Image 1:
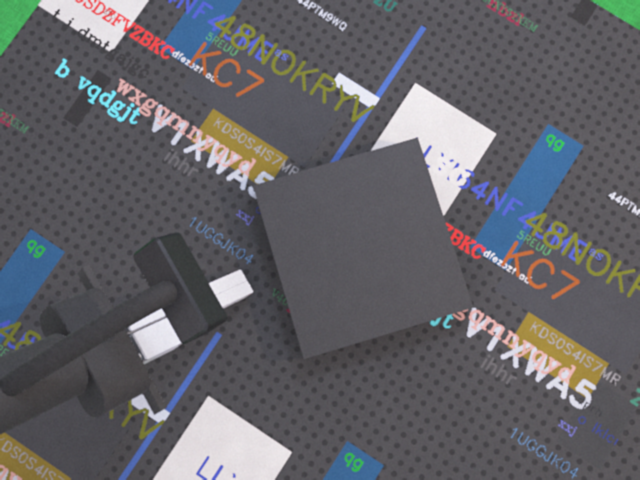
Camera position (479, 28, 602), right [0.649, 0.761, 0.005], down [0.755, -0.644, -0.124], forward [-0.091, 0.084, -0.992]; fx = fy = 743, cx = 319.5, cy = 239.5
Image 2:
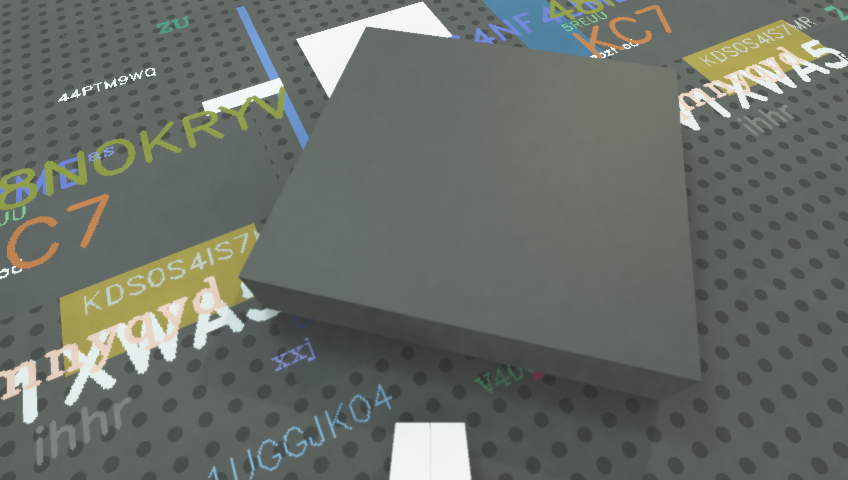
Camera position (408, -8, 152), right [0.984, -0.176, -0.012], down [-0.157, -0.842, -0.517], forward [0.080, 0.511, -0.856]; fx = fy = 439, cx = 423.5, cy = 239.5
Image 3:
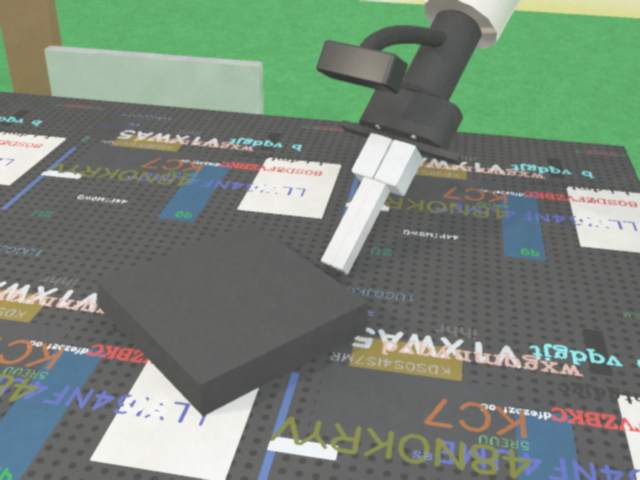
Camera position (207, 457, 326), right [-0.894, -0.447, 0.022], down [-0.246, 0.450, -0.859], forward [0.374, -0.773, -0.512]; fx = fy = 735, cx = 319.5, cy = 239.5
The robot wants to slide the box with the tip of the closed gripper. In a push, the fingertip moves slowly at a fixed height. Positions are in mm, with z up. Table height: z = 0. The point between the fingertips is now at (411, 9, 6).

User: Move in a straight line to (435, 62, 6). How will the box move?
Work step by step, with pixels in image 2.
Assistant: The push goes from (430, 438) to (467, 270).
In image 2, it goes mostly up.
The center of mass is at (486, 179). Projected to the push's height, it's at (484, 189).
The push's line passes through the center of mass.
Pushing up, through the center of mass, slides it with almost no turn.
Answer: It slides along with almost no turn.
